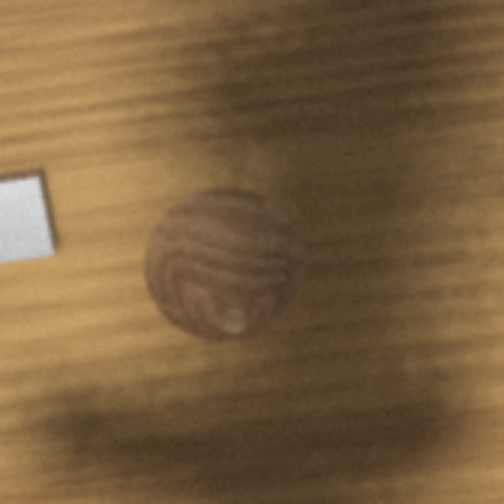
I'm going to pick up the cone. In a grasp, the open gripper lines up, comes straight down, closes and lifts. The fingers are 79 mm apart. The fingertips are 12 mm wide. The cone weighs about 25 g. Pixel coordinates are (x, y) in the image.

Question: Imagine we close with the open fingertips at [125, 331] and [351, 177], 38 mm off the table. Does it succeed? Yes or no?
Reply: No
